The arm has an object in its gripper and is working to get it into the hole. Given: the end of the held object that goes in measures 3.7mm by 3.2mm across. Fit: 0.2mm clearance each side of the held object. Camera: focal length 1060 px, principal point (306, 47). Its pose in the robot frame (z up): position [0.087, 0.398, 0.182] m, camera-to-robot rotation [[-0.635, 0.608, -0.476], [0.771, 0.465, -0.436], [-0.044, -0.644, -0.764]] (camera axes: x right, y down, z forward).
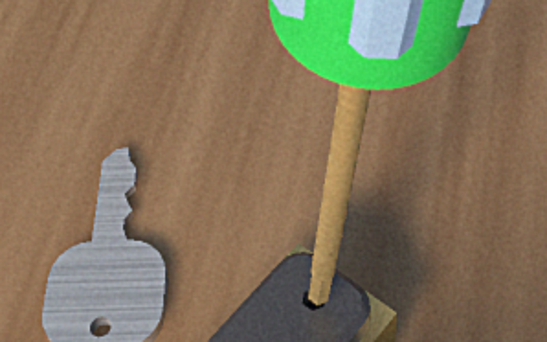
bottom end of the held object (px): (318, 295)
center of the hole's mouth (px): (314, 299)
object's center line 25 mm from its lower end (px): (330, 228)
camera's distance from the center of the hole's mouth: 18.0 cm
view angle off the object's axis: 22.2°
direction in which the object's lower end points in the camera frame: [-0.06, 0.57, 0.82]
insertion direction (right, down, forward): [0.04, 0.64, 0.76]
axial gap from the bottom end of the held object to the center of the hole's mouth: 2 mm
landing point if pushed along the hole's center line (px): (319, 301)
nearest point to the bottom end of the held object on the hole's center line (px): (313, 293)
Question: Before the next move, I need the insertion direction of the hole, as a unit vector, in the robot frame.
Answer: [0.00, 0.00, -1.00]
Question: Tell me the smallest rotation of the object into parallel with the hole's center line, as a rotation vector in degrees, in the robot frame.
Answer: [8, 0, 0]
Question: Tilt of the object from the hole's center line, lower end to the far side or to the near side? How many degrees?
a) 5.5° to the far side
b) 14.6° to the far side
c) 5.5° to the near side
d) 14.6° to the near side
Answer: a
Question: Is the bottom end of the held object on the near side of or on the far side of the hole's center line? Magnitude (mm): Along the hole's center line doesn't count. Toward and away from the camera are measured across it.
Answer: 0 mm
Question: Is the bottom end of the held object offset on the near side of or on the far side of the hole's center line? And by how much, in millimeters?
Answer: 0 mm
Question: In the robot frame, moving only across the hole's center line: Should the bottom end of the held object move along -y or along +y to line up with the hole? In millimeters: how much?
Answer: -y, 1 mm
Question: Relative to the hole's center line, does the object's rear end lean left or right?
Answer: right
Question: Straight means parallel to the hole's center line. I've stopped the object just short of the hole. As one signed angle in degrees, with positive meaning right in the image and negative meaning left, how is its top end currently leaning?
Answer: 5.5°
